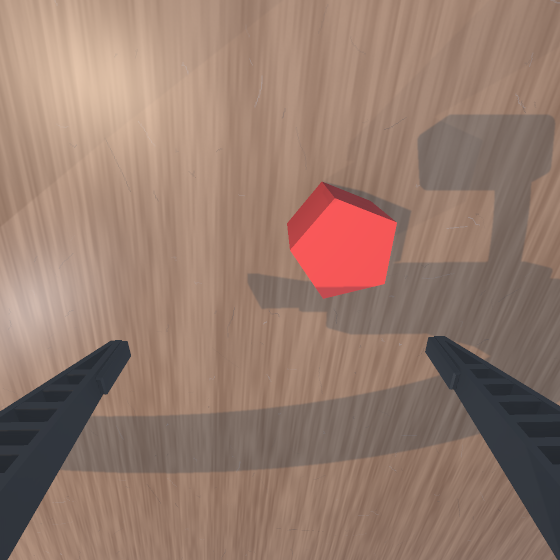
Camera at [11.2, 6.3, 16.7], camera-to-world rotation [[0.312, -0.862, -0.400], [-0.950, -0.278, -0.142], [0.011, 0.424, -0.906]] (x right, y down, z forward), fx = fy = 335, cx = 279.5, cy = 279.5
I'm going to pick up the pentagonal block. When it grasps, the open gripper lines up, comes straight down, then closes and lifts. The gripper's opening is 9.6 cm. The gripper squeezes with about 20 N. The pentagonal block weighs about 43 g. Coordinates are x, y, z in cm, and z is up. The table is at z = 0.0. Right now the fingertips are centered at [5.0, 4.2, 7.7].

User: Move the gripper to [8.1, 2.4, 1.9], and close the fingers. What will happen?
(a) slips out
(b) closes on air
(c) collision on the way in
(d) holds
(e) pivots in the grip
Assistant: d

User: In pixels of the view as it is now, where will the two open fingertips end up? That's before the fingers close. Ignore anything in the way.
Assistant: [229, 227] and [441, 224]

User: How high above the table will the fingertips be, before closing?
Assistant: 1.9 cm

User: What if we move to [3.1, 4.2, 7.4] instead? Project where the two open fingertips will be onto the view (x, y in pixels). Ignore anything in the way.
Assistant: [126, 384] and [395, 380]

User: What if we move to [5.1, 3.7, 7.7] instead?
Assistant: [146, 350] and [440, 346]
